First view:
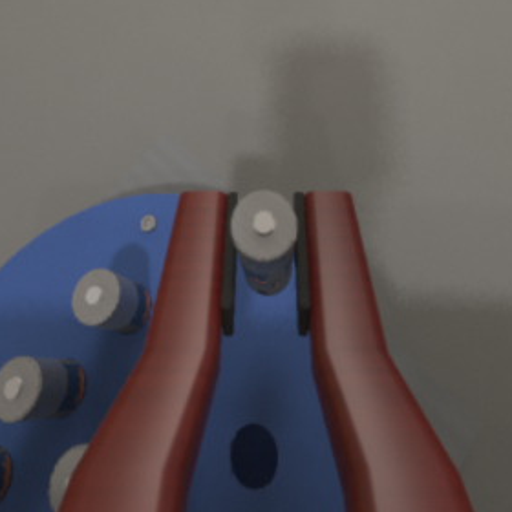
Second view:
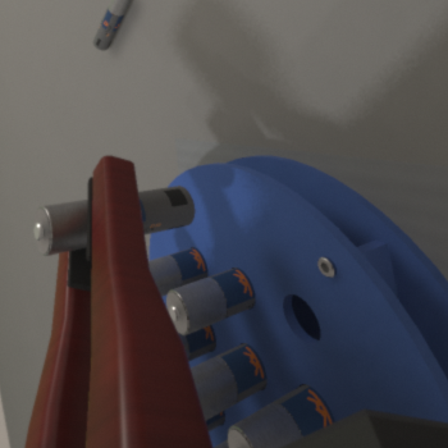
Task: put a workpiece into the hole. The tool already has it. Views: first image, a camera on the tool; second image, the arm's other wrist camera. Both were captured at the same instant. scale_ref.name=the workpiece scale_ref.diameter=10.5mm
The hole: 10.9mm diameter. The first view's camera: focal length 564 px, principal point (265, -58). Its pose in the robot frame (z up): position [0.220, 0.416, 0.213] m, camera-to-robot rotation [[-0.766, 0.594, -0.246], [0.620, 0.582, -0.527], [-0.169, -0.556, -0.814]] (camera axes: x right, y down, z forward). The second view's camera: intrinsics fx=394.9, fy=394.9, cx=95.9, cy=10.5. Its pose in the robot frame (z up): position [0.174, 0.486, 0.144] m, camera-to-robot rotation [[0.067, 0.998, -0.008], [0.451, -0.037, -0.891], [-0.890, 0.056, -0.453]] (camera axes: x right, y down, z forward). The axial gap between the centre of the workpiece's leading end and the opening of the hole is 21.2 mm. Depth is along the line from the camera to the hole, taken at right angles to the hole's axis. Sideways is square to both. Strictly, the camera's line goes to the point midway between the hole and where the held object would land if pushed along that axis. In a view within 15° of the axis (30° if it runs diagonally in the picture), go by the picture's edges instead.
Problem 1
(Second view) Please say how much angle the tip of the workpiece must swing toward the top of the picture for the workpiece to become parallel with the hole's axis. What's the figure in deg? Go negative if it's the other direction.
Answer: 1
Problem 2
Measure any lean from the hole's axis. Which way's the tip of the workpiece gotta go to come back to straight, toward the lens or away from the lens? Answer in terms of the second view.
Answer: Toward
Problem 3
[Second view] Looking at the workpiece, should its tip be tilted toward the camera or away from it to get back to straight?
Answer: toward
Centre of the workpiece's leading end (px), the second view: (183, 205)
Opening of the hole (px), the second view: (300, 319)
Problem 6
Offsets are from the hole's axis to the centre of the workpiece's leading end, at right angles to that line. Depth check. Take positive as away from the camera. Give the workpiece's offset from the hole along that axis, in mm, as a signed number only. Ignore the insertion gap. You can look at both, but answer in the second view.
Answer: +2.4
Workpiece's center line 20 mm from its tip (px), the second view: (126, 215)
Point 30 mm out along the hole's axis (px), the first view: (229, 474)
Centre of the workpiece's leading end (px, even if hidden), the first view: (268, 268)
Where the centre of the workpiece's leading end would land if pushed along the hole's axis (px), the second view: (237, 192)
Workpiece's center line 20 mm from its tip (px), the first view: (266, 251)
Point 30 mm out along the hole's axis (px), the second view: (212, 360)
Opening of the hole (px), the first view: (252, 456)
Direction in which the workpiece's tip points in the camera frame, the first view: [0.02, 0.61, 0.79]
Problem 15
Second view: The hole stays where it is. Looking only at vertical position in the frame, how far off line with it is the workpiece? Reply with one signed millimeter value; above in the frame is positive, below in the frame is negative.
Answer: +32.7 mm
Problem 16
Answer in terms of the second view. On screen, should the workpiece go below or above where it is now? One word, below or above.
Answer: below
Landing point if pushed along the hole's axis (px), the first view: (277, 281)
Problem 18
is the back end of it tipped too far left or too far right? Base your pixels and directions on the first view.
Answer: right
